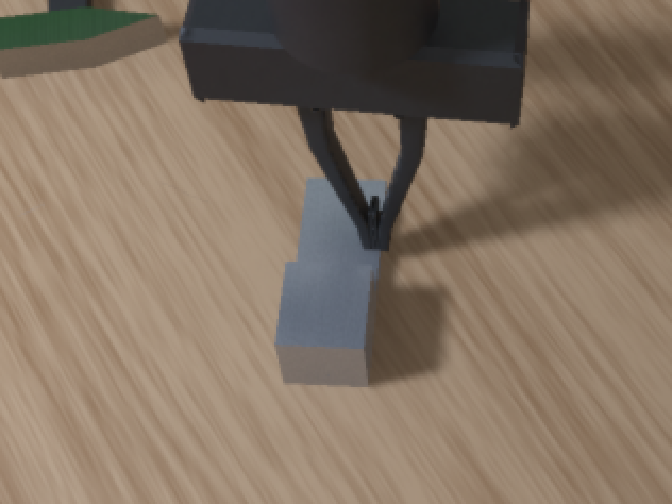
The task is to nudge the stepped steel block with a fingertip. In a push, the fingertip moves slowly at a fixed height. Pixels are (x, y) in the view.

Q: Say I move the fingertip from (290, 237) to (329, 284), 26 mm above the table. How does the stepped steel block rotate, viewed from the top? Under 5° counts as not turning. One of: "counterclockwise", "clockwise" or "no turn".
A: no turn

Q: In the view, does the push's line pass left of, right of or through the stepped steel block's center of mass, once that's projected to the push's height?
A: Through it

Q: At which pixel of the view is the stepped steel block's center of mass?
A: (331, 299)

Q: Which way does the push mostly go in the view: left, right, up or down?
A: down
